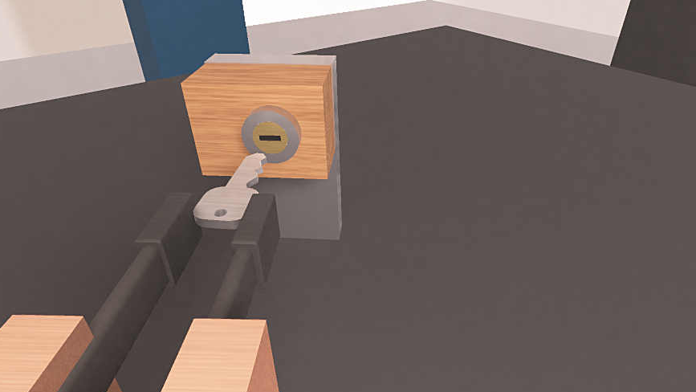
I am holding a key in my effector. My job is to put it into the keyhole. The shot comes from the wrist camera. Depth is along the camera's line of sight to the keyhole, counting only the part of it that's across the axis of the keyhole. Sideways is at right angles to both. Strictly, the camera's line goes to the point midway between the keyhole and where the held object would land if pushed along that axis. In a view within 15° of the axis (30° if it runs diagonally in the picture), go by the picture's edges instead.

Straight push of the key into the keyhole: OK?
Yes. It's lined up and straight, so slide it straight in.
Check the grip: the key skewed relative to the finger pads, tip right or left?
Right
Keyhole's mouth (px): (270, 138)
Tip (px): (260, 155)
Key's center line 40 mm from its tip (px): (221, 217)
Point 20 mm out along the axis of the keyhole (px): (257, 161)
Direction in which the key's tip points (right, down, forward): [0.11, -0.55, 0.83]
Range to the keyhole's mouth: 18.6 cm
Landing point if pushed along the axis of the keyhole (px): (270, 138)
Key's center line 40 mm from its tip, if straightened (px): (226, 216)
